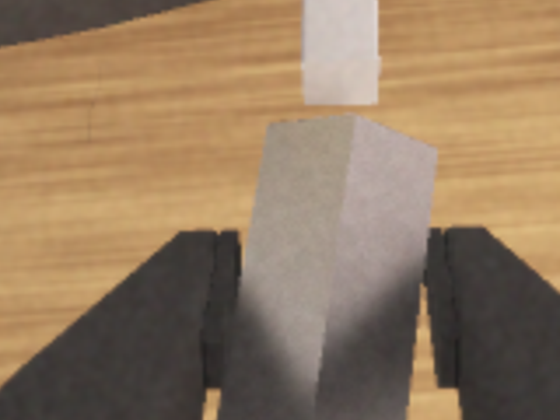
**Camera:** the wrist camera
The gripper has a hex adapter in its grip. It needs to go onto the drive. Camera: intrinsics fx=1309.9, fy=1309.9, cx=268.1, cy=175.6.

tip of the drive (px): (340, 83)
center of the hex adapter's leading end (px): (349, 154)
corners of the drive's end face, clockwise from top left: (301, 61), (379, 59), (378, 103), (304, 105)
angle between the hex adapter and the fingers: 42 degrees
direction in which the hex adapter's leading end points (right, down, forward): [0.15, -0.90, 0.40]
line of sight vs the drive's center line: 54 degrees

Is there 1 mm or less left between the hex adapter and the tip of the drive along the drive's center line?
no
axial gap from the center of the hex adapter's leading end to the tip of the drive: 11 mm
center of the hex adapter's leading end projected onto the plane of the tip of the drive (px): (348, 78)

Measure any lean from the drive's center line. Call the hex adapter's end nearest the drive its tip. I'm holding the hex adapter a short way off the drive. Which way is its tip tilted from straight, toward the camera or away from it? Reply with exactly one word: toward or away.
toward

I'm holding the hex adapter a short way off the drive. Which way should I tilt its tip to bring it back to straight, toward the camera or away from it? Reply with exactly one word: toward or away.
away

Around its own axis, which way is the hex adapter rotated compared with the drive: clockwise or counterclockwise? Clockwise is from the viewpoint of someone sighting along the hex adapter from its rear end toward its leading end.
clockwise

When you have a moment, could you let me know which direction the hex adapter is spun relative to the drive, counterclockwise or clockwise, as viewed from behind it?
Clockwise

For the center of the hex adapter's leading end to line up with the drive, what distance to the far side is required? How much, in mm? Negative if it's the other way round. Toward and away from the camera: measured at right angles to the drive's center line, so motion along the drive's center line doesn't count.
+1

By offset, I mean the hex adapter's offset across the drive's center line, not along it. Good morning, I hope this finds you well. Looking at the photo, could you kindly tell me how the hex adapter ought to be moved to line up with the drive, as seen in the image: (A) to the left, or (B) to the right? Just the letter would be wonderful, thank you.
A

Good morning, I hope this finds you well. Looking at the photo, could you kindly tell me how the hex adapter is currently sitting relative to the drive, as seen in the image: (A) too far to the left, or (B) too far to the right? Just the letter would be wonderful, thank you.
B

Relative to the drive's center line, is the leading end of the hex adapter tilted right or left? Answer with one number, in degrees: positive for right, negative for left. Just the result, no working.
+8

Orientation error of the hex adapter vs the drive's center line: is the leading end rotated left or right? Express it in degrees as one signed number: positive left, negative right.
-8
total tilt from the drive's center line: 11 degrees
